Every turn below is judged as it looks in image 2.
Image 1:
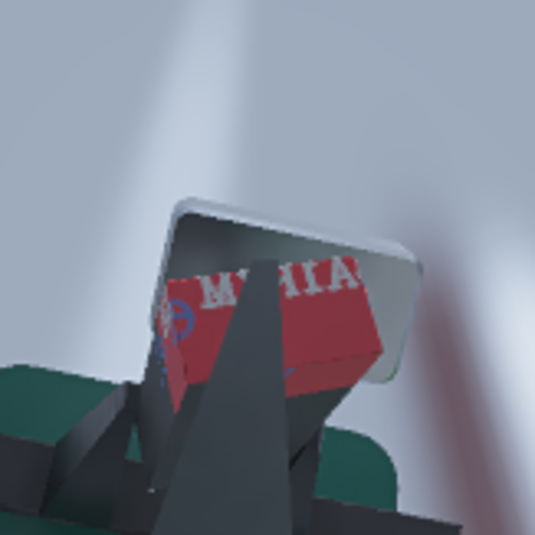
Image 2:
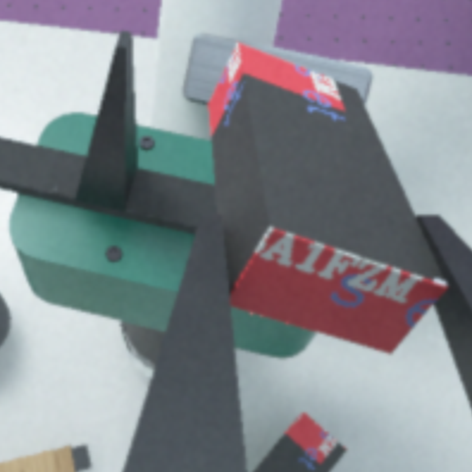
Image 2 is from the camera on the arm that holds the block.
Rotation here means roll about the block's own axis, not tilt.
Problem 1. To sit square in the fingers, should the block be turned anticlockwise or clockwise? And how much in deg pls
Anticlockwise, 22°

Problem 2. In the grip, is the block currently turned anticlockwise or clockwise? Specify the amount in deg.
Clockwise, 22°
